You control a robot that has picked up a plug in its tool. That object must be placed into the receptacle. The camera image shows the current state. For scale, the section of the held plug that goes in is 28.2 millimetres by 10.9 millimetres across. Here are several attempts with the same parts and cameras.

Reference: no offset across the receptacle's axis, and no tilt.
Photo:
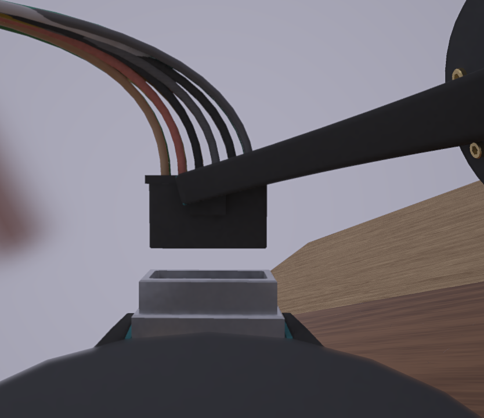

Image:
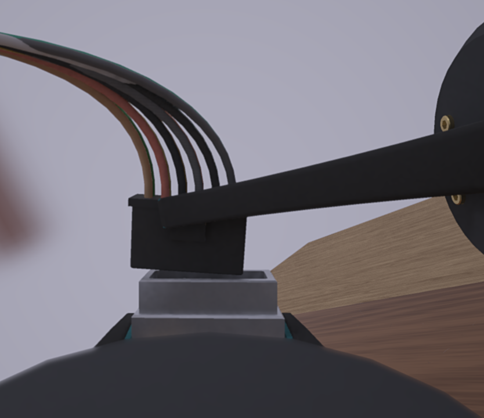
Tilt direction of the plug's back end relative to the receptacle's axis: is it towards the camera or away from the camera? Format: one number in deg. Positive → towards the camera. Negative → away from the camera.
5.6
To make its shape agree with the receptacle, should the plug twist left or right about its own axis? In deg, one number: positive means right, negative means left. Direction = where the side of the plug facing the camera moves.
0.0
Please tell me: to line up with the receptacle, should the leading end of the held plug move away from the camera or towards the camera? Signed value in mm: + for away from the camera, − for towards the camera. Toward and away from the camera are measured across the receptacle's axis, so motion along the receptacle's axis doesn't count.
-3.6
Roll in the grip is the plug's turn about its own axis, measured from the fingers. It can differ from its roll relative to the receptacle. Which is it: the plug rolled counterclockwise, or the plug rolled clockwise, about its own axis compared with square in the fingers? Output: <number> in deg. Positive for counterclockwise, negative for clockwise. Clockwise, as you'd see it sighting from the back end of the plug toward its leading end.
0.2
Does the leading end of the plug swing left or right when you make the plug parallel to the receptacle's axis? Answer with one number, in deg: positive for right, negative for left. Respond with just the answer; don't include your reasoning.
3.2
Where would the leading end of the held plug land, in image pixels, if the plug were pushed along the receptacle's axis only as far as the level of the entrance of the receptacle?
[187, 272]
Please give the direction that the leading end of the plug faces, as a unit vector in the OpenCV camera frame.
[-0.05, 0.99, 0.14]

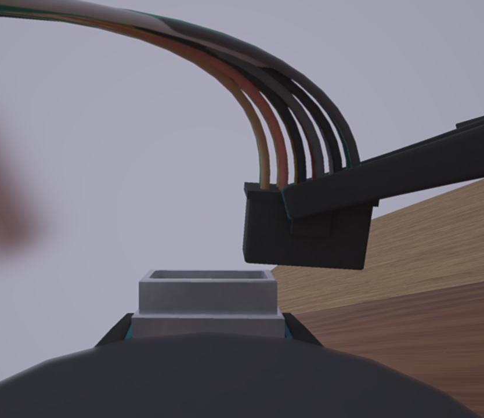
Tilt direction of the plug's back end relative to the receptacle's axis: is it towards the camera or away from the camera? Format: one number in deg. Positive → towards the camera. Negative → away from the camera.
10.8
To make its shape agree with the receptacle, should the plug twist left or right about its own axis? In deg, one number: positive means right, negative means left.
-1.2
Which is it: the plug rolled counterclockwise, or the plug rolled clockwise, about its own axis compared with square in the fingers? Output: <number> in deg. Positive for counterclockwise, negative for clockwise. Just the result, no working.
0.4
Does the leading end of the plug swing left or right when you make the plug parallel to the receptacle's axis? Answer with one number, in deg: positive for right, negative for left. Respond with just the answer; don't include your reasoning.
4.6
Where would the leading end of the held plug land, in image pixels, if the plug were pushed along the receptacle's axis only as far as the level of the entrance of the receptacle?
[300, 275]
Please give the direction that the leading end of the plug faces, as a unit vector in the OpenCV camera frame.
[-0.06, 0.97, 0.24]

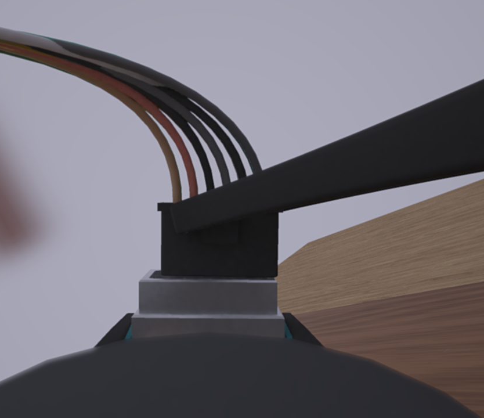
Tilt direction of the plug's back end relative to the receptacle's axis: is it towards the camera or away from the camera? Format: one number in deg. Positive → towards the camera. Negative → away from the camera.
-0.3
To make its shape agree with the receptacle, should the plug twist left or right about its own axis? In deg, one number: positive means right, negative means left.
-1.4
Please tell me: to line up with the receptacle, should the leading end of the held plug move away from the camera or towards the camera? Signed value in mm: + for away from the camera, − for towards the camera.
-0.1
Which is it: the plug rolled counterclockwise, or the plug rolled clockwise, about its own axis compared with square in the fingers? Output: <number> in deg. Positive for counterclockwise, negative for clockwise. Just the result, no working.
25.2
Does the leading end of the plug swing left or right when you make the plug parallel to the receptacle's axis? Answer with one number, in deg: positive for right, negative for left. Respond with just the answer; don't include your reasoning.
0.8
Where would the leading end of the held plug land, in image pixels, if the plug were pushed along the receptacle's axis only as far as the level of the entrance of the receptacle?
[218, 274]
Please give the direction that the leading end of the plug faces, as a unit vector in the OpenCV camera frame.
[-0.01, 1.00, 0.04]

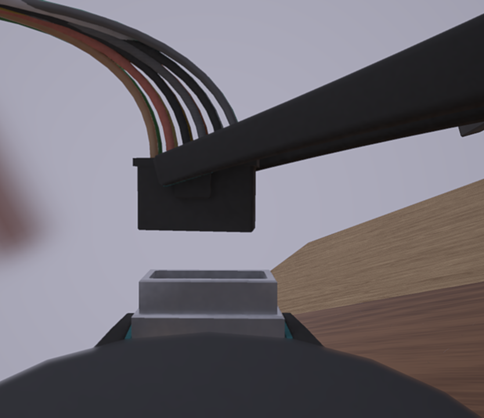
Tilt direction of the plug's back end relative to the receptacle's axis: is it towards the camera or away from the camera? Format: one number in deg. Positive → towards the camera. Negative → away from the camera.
0.8
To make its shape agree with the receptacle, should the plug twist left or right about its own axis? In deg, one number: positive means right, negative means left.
7.8
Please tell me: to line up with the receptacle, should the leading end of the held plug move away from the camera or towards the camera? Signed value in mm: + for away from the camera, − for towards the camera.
-0.2
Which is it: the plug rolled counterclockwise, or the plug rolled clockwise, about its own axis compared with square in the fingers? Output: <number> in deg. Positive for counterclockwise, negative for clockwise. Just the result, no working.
8.8
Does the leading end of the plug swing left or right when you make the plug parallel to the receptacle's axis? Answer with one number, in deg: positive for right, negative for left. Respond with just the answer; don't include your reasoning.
0.4
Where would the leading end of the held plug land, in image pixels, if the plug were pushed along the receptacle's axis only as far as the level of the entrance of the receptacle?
[197, 274]
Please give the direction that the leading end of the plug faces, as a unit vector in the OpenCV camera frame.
[0.00, 1.00, 0.06]

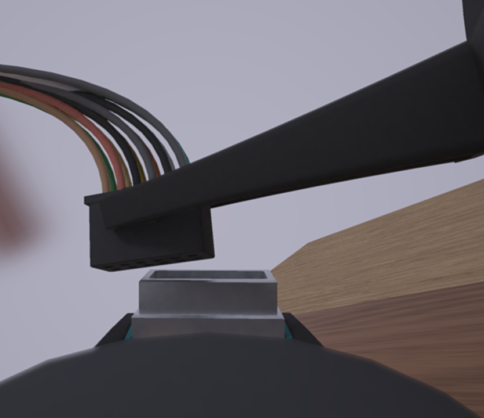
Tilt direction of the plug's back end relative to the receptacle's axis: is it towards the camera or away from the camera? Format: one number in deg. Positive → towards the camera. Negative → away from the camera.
-18.6
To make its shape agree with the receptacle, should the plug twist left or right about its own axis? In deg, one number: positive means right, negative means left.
12.6
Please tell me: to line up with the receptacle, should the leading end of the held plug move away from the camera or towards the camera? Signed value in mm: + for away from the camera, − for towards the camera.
5.0
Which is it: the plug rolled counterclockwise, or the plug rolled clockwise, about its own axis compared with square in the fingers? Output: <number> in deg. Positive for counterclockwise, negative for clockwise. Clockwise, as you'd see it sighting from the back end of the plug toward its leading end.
12.5
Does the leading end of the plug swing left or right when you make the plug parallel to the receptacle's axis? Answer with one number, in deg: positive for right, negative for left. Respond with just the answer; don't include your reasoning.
-3.8
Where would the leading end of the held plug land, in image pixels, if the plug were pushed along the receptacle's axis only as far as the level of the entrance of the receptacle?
[153, 279]
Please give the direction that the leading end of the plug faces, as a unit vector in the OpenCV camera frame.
[0.09, 0.96, -0.27]

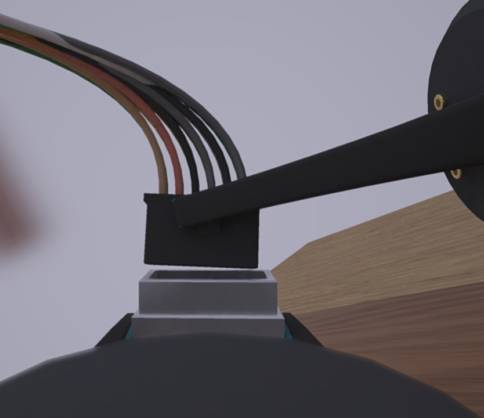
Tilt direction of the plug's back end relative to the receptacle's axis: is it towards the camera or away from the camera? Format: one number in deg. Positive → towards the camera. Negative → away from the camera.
-10.6
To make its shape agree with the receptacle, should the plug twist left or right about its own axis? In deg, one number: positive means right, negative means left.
-1.3
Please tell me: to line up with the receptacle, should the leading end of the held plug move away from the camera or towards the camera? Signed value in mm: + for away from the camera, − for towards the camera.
-2.1
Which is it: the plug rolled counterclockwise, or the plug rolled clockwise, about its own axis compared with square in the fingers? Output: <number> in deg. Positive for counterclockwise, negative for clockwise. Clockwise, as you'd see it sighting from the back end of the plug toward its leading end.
-0.2
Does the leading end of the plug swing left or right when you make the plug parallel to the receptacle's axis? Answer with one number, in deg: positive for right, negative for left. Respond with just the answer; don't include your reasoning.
2.5
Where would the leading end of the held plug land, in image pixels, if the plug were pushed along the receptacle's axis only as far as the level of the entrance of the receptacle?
[201, 272]
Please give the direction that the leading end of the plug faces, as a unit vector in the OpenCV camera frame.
[-0.04, 0.99, -0.13]

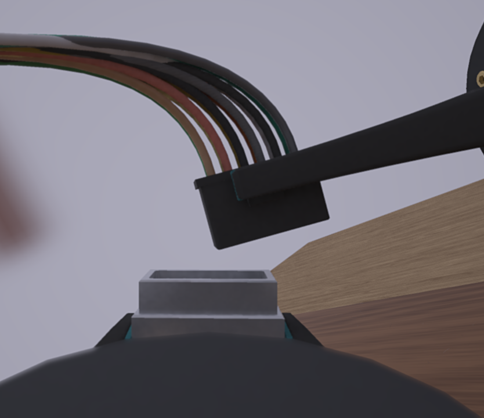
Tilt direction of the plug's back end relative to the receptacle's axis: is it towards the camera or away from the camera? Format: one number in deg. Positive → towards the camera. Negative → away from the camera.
0.0
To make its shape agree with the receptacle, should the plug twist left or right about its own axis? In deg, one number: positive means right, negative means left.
-6.1
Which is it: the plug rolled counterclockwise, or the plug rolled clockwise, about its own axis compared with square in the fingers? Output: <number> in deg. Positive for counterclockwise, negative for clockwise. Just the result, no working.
1.4
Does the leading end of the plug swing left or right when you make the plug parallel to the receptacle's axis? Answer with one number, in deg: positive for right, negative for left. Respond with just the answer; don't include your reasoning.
-15.1
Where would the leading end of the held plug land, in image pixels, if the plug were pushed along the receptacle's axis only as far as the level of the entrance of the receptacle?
[270, 274]
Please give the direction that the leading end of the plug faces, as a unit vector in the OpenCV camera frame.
[0.26, 0.96, 0.03]
